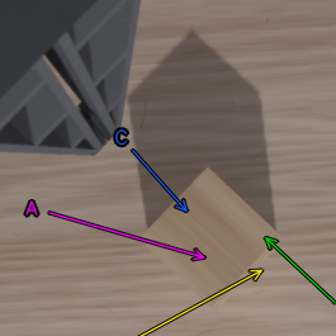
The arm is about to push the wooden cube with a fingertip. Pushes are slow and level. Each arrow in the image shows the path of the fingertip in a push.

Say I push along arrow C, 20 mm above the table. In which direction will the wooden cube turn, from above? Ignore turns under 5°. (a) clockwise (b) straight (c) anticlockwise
b
